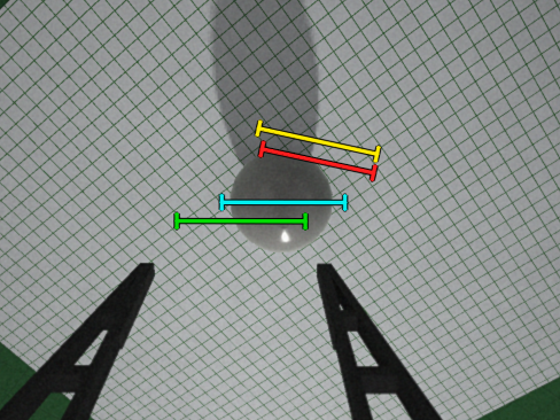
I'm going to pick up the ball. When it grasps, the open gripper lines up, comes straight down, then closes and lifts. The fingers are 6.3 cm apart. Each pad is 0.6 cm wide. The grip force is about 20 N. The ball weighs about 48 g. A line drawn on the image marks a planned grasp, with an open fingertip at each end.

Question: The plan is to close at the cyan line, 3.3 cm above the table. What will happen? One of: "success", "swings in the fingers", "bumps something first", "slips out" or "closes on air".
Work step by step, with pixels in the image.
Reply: Open fingertips: [221, 202] and [344, 202]
Way in: clear.
The fingers overlap it by 2.0 cm from their tips.
Width at the pads: 5.0 cm
Once gripped, the pads press on it about 10° from head-on.
Weight: about 48 g
Center of mass: [281, 200], 0.2 cm horizontally from the middle of where it's gripped
The pads can hold that.
Answer: success
